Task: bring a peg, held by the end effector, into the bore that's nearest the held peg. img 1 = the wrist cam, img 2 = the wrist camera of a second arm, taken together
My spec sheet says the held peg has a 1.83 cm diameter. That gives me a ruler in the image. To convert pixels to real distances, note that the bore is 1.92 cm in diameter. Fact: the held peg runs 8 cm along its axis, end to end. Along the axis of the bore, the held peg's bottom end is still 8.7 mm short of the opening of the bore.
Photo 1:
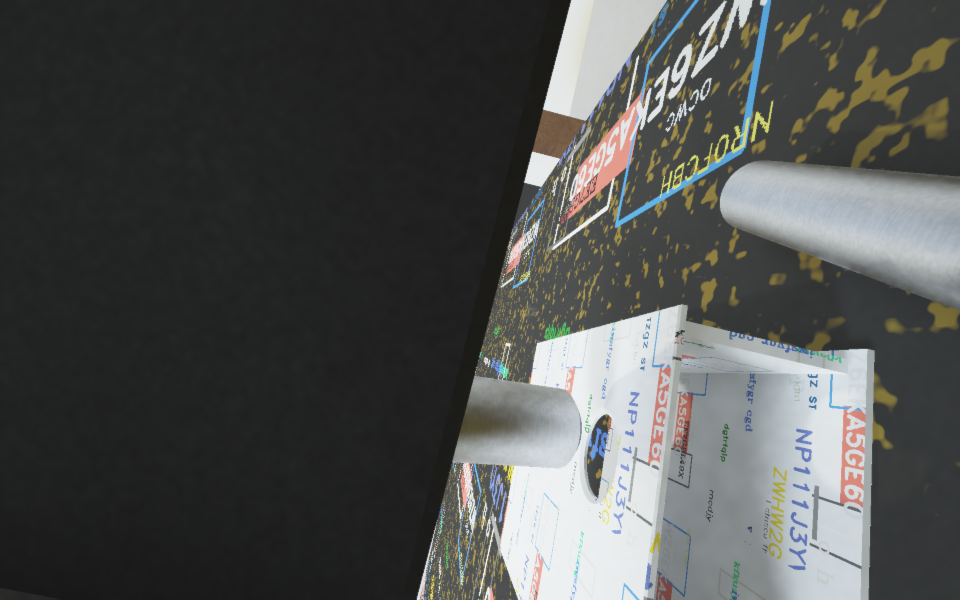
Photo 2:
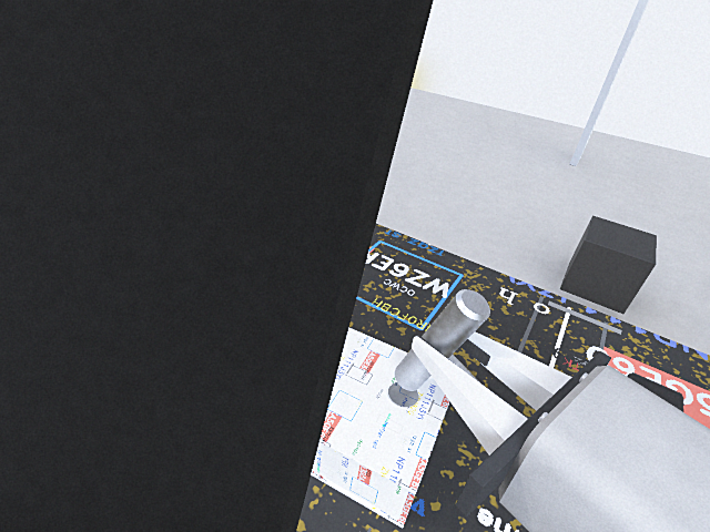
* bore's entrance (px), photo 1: (596, 453)
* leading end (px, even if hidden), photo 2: (407, 378)
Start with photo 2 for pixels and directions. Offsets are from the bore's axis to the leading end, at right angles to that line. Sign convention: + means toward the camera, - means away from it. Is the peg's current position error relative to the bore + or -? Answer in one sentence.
The error is -.
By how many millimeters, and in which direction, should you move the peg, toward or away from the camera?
4.3 mm toward the camera
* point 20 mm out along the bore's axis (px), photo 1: (515, 436)
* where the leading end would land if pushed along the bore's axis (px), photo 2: (404, 387)
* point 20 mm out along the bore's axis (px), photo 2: (409, 371)
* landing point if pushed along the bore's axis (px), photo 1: (597, 435)
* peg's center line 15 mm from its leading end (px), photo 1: (508, 422)
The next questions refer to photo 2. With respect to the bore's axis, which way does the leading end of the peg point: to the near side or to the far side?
far side
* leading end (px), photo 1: (563, 427)
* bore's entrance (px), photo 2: (403, 392)
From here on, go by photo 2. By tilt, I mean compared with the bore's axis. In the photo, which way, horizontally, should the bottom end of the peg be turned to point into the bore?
Right
